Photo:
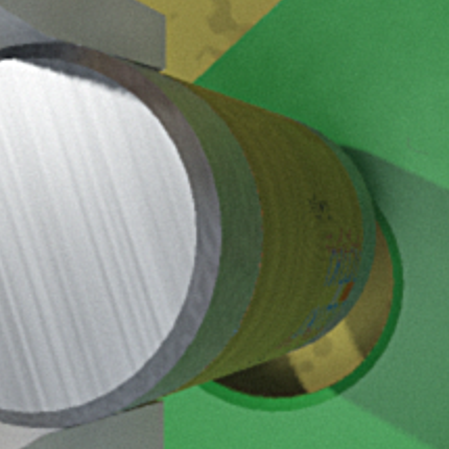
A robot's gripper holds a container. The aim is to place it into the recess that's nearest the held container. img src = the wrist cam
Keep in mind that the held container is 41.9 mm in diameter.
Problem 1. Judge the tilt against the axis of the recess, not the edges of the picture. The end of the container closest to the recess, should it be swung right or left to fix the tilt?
It should be swung left.
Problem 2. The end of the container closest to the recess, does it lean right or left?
It leans right.
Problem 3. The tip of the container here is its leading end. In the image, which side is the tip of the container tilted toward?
Right
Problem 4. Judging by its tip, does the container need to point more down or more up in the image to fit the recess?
up
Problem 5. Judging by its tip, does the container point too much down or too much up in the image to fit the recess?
down
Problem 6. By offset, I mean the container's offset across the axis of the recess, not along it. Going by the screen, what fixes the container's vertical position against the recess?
Bring it lower
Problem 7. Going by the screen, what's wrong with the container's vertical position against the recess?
It's high
